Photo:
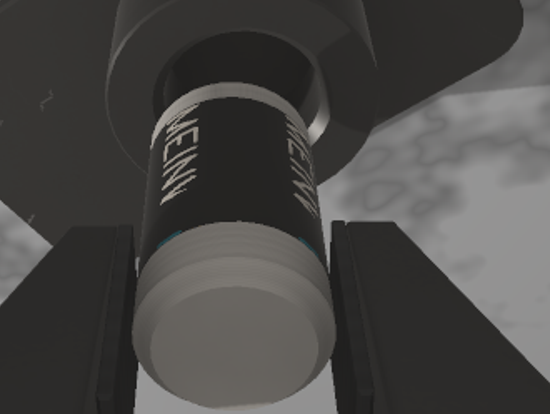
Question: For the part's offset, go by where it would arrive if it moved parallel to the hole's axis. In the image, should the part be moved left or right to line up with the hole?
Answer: Right

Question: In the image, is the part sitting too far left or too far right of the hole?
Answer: Left

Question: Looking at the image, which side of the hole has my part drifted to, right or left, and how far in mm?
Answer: Left, 1.8 mm

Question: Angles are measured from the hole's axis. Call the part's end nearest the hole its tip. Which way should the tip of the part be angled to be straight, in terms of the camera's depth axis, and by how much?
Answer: Toward the camera, 5°

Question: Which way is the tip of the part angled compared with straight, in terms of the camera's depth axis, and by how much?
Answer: Away from the camera, 5°

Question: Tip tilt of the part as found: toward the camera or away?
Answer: As found, the tip is tilted 5° away from the camera.
